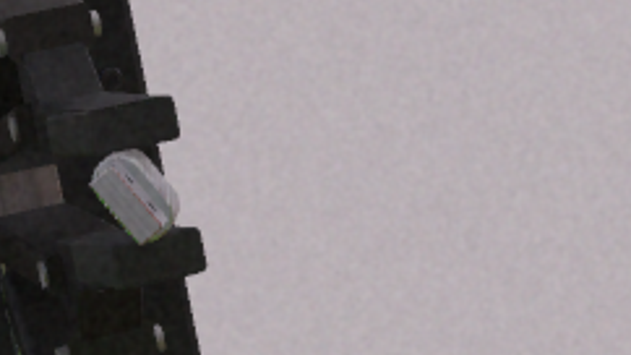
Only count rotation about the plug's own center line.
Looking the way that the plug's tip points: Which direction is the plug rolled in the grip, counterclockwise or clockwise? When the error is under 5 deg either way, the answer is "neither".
clockwise
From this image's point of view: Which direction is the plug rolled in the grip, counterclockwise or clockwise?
counterclockwise
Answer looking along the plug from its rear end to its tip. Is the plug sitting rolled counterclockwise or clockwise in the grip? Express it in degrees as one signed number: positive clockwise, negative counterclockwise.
28.6
